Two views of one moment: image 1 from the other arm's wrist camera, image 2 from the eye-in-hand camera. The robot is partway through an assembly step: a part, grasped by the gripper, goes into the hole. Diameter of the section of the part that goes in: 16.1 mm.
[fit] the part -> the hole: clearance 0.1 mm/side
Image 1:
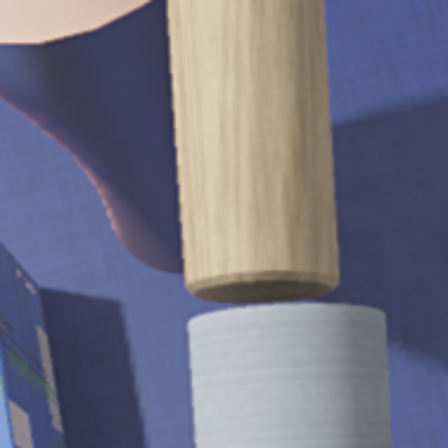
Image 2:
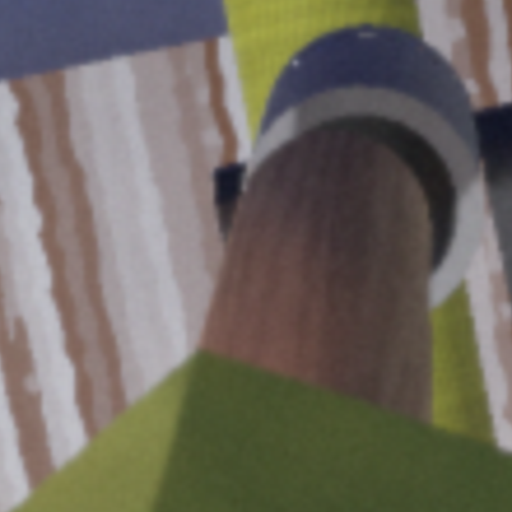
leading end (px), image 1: [263, 292]
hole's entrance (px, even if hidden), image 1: [287, 320]
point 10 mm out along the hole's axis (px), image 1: [282, 224]
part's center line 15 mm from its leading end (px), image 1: [255, 147]
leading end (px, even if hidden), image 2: [333, 225]
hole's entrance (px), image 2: [362, 211]
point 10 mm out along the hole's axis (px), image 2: [359, 244]
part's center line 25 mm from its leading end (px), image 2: [321, 318]
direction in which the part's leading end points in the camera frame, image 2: [-0.01, -0.49, 0.87]
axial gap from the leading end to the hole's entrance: 3.0 mm
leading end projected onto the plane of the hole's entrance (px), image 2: [334, 215]
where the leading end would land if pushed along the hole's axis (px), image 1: [265, 321]
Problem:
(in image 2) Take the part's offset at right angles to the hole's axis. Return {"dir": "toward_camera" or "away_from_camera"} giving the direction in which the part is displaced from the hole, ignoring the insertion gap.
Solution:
{"dir": "away_from_camera"}
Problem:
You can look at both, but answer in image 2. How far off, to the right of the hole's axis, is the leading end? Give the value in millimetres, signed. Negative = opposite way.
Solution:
-2.3
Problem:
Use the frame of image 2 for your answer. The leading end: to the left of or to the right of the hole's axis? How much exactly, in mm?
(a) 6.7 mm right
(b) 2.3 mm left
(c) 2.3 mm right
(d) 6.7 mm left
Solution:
b
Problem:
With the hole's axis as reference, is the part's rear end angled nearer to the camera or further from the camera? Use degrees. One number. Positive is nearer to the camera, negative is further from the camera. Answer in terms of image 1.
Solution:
0
